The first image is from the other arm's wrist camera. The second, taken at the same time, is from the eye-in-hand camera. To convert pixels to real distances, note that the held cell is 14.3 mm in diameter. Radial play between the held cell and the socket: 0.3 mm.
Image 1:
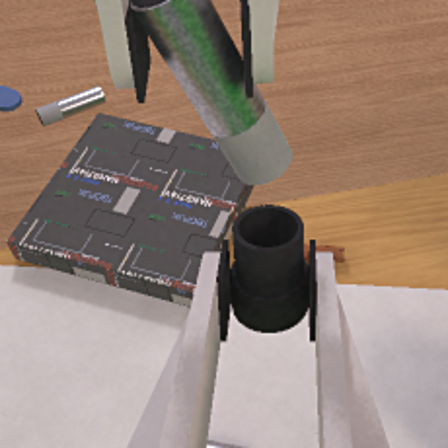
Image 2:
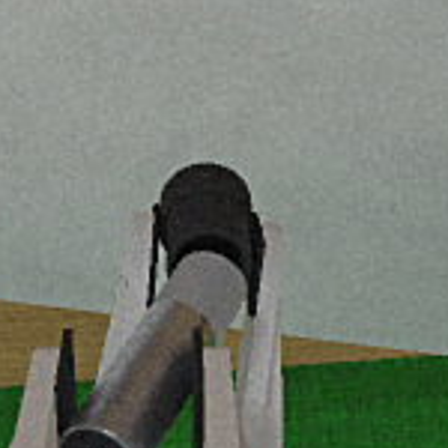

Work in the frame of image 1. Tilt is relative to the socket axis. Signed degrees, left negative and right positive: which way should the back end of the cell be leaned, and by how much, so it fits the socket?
+22°

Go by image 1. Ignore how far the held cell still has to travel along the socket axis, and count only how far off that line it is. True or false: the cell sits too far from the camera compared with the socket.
True

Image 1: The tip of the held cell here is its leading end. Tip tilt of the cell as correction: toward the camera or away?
As correction, the tip should be tilted 7° toward the camera.

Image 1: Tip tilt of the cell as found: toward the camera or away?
As found, the tip is tilted 7° away from the camera.

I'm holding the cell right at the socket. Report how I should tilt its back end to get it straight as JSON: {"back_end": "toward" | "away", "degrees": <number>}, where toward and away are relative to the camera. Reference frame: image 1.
{"back_end": "away", "degrees": 7}
